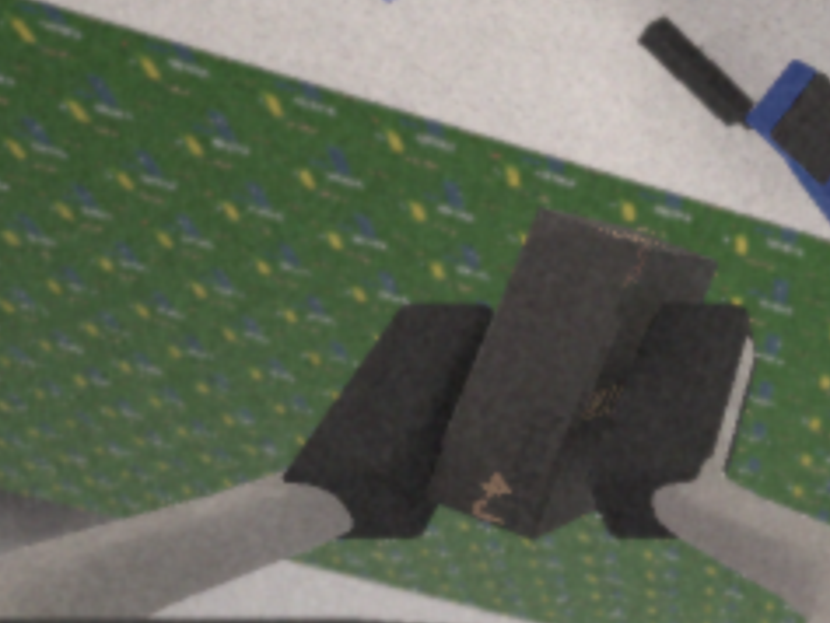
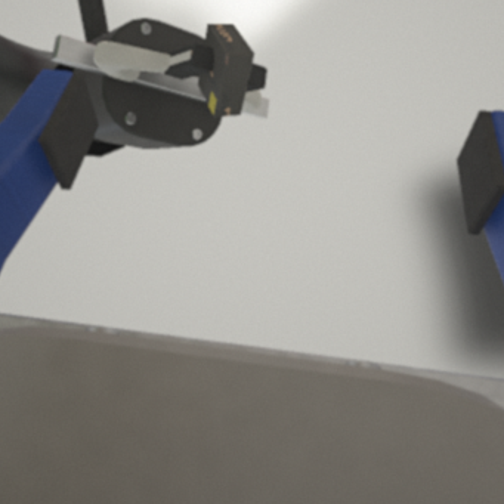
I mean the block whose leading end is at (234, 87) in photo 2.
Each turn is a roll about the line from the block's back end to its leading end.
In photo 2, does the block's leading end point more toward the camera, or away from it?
Toward

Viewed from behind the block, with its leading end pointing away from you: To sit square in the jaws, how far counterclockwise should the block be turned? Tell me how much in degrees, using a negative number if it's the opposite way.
20

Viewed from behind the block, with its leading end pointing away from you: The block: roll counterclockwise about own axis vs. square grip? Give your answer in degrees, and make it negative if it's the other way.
-20

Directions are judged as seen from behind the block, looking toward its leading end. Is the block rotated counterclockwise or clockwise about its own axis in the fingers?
Clockwise

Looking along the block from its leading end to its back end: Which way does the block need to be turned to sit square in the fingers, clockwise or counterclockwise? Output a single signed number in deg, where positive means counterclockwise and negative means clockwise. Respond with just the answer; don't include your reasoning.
-20
